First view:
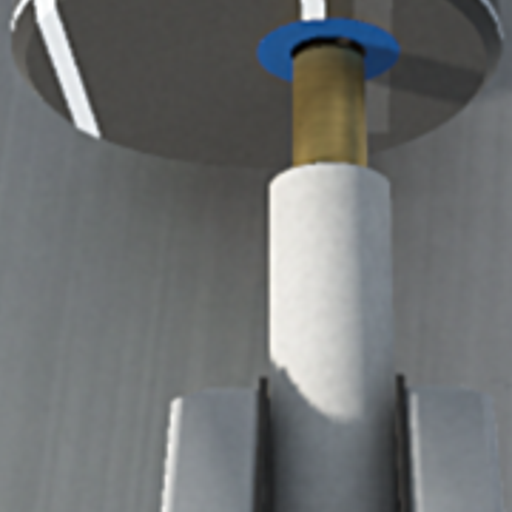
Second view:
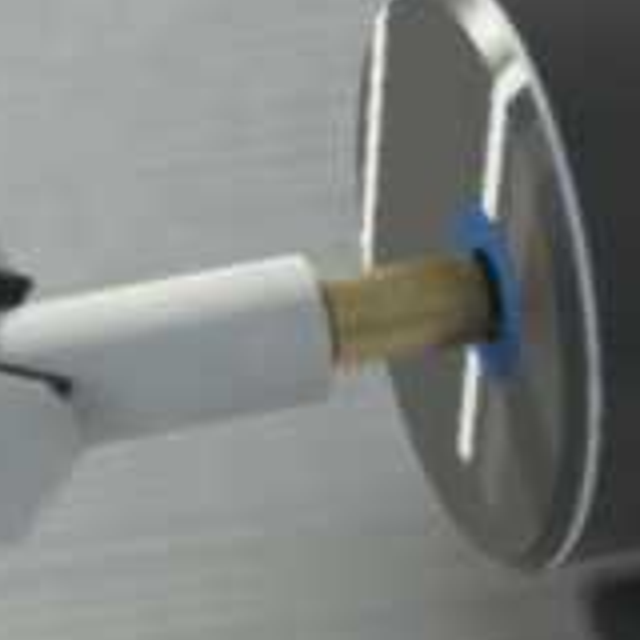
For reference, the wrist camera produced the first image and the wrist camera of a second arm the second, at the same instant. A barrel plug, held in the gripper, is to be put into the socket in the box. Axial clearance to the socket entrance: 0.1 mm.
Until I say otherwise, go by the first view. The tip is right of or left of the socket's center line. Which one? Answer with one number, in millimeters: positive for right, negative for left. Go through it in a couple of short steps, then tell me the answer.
Tip at (328, 54), socket at (328, 53)
Gap along the axis ≈ 0.1 mm
Pushed straight in, it lands at (328, 53)
Its miss has a component of 0.0 px right
Scale that way ≈ 13.17 px/mm
Offset = 0.0 / 13.17 = 0.0 mm
Answer: 0.0
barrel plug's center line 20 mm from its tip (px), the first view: (331, 303)
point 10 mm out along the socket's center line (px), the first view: (330, 173)
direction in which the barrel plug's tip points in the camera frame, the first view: [-0.01, -0.94, 0.33]
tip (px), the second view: (484, 294)
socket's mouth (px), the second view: (486, 293)
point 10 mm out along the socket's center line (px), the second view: (327, 324)
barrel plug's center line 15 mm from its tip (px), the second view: (244, 341)
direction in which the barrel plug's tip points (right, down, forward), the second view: [0.97, -0.20, 0.15]
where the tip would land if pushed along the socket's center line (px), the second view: (486, 293)
